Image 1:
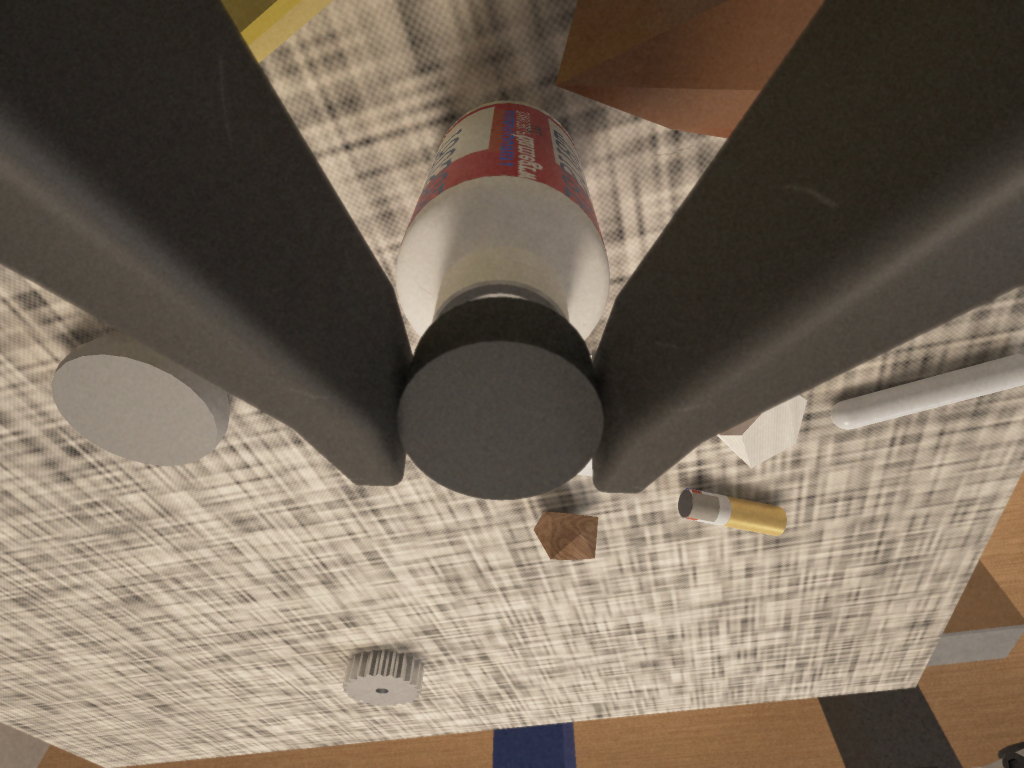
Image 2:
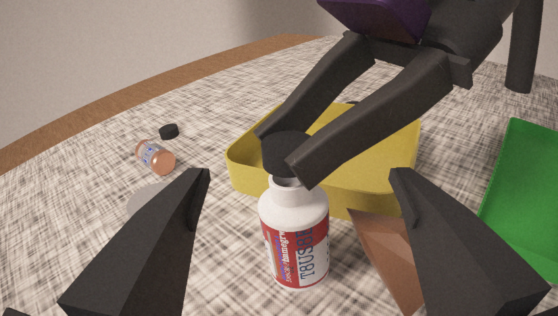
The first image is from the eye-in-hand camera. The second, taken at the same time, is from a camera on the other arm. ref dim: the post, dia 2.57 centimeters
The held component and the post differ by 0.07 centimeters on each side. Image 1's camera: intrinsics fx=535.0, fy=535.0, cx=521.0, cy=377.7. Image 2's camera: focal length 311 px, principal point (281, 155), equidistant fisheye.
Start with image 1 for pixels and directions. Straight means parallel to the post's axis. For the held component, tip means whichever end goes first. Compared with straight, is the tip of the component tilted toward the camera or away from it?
The tip is tilted 4° away from the camera.

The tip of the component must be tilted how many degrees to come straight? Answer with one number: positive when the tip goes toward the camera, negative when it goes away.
+4°
